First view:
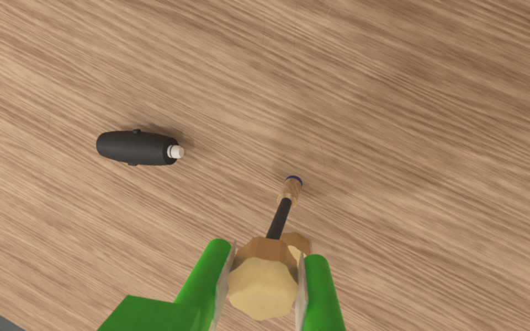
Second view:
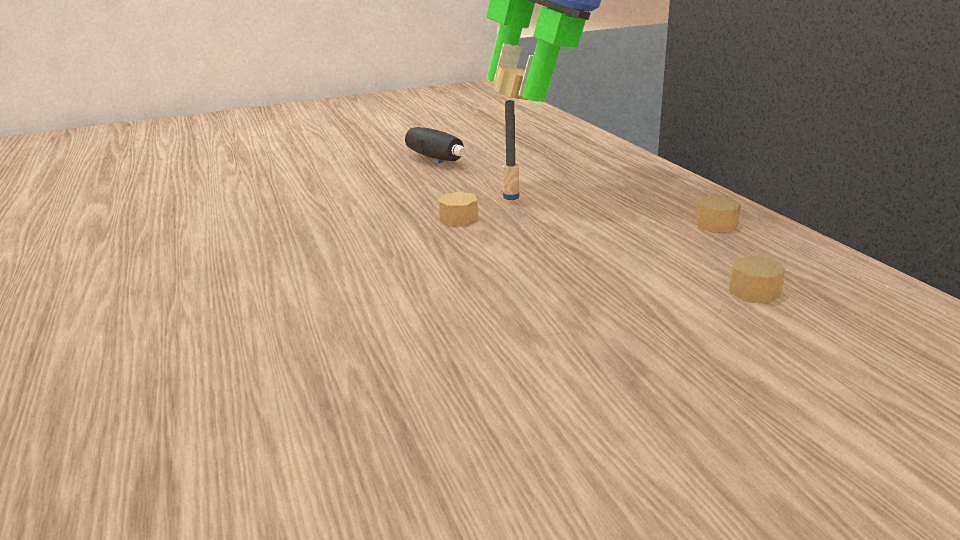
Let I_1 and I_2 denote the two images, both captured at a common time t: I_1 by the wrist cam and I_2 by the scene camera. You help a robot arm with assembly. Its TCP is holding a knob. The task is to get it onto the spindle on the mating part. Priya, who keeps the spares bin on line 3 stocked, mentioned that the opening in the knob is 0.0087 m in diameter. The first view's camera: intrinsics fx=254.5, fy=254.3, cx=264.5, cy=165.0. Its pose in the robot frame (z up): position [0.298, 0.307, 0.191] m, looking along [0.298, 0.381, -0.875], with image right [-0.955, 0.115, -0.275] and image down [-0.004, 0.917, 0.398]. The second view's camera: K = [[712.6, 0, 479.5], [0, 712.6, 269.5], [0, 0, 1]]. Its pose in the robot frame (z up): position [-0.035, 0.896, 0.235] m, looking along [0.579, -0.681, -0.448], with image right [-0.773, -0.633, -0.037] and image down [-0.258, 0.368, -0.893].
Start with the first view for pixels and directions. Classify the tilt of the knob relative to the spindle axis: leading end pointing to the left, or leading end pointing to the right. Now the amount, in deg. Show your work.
Leading end at (265, 264)
10 mm back along its center line: (263, 276)
If it were straight, that would be at (260, 279)
The difference has a component of 2.5 px to the right
At about 2.07 px/mm, that's 2.5 / 2.07 = 1.2 mm
Its tail end leans asin(1.2 / 10) = 7° that way, so its leading end points to the left
So: 7° left

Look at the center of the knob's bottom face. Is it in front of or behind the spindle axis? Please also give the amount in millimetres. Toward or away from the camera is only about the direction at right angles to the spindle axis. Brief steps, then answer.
The first view: leading end at (265, 264), spindle at (265, 256)
The second view: leading end at (511, 93), spindle at (509, 101)
Let g be the gap along the axis, d the offset away from the first view's camera, and s the offset to the right in the first view
s ≈ 1.5 mm
In the first view it looks 3.7 mm out along the axis: 0.72 g + 0.69 d = 3.7
In the second view it looks 6.1 mm out along the axis: 0.97 g - 0.12 d - 0.2 s = 6.1
Solving: g = 6.4 mm, d = -1.3 mm
So: 1.3 mm in front

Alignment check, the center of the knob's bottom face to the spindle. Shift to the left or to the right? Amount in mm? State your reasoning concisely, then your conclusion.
Leading end at (265, 264), spindle at (265, 256)
Gap along the axis ≈ 6.4 mm
Pushed straight on, it lands at (268, 255)
Its miss has a component of 2.8 px to the right
Scale that way ≈ 1.84 px/mm
Offset = 2.8 / 1.84 = 1.5 mm
So: 1.5 mm left

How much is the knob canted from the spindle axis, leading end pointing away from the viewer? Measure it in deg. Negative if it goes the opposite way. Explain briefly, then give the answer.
If it were straight, the knob would be seen about 48° from end-on
It's seen about 34° from end-on
Its tail end leans 48 - 34 = 14° toward the viewer, so its leading end points away from the viewer
So: 14

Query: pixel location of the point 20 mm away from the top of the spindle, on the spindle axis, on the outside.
(254, 286)

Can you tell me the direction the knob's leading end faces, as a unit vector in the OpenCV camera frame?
[0.09, -0.21, 0.97]

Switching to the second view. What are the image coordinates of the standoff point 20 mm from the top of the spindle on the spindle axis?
(509, 77)

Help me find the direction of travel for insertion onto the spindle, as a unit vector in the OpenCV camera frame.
[0.04, 0.89, 0.45]

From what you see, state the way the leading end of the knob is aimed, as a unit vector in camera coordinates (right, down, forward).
[-0.24, 0.87, 0.42]

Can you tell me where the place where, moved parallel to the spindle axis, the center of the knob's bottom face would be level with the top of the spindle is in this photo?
(511, 101)

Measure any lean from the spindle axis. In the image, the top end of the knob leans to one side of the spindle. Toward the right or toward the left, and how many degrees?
Toward the right, 16°

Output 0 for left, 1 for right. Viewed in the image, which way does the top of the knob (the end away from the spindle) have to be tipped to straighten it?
0

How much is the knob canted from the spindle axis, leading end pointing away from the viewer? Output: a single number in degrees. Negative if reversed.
-1
